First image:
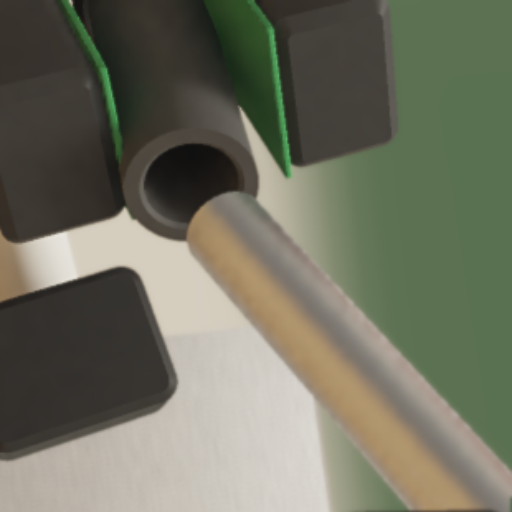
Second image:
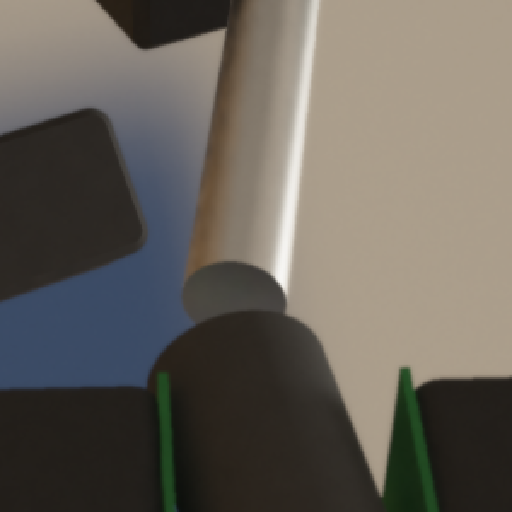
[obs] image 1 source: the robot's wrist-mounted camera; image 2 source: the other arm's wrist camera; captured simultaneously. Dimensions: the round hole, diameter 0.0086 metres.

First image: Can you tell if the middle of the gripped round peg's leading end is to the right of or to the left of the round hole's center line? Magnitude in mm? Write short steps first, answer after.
Tip at (226, 229), round hole at (192, 186)
Gap along the axis ≈ 8.6 mm
Pushed straight in, it lands at (211, 174)
Its miss has a component of 21.5 px to the right
Scale that way ≈ 11.16 px/mm
Offset = 21.5 / 11.16 = 1.9 mm
Final answer: Right, 1.9 mm

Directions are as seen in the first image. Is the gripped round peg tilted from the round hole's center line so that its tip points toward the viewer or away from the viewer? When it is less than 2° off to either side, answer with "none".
Toward

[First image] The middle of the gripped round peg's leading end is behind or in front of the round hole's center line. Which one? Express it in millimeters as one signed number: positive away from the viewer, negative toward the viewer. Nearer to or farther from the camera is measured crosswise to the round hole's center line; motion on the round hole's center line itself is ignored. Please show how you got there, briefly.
Tip at (226, 229), round hole at (192, 186)
Gap along the axis ≈ 8.6 mm
Pushed straight in, it lands at (211, 174)
Its miss has a component of 7.5 px toward the viewer
Scale that way ≈ 9.36 px/mm
Offset = 7.5 / 9.36 = 0.8 mm
Final answer: -0.8

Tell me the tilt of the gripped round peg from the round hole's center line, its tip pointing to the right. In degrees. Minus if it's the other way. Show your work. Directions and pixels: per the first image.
Tip at (226, 229)
30 mm back along its center line: (407, 432)
If it were straight, that would be at (287, 462)
The difference has a component of 125.1 px to the right
At about 13.3 px/mm, that's 125.1 / 13.3 = 9.4 mm
Its rear end leans asin(9.4 / 30) = 18° that way, so its tip points to the left
Final answer: -18
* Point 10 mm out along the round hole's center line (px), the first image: (208, 251)
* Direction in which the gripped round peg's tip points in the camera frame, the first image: [-0.56, -0.60, 0.57]
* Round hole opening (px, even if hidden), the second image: (236, 378)
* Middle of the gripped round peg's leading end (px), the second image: (233, 300)
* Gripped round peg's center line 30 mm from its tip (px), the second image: (268, 50)
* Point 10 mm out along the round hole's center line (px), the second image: (203, 281)
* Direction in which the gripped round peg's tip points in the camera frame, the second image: [-0.14, 0.73, -0.67]
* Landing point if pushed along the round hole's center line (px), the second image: (262, 384)
